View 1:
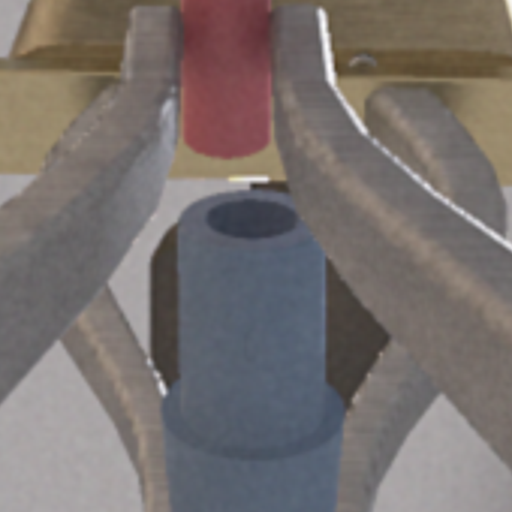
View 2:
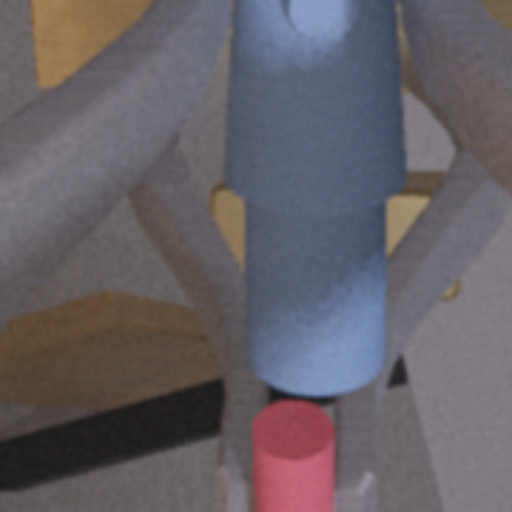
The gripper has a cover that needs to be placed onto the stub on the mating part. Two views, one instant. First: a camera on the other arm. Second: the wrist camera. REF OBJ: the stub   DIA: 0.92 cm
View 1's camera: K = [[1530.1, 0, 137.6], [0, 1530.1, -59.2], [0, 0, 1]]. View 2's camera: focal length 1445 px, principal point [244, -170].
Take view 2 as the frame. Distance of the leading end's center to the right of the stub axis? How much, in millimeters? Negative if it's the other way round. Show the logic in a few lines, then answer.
Leading end at [315, 355], stub at [293, 429]
Gap along the axis ≈ 8.5 mm
Pushed straight on, it lands at [316, 416]
Its miss has a component of 23.5 px right
Scale that way ≈ 8.81 px/mm
Offset = 23.5 / 8.81 = 2.7 mm
So: 2.7

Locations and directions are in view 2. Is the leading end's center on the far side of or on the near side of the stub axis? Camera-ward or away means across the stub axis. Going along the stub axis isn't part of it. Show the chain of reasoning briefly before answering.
Leading end at [315, 355], stub at [293, 429]
Gap along the axis ≈ 8.5 mm
Pushed straight on, it lands at [316, 416]
Its miss has a component of 13.8 px to the far side
Scale that way ≈ 6.48 px/mm
Offset = 13.8 / 6.48 = 2.1 mm
So: Far side

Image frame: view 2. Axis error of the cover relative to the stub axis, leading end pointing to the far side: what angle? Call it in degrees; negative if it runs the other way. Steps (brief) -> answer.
Leading end at [315, 355]
30 mm back along its center line: [314, 105]
If it were straight, that would be at [313, 124]
The difference has a component of 21.6 px to the far side
At about 5.06 px/mm, that's 21.6 / 5.06 = 4.3 mm
Its rear end leans asin(4.3 / 30) = 8° that way, so its leading end points to the near side
So: -8
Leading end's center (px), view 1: [251, 218]
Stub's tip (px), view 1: [226, 136]
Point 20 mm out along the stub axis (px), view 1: [228, 296]
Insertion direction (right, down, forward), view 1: [-0.03, -0.92, -0.38]
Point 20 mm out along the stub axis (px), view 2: [290, 283]
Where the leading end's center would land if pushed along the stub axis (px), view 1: [251, 147]
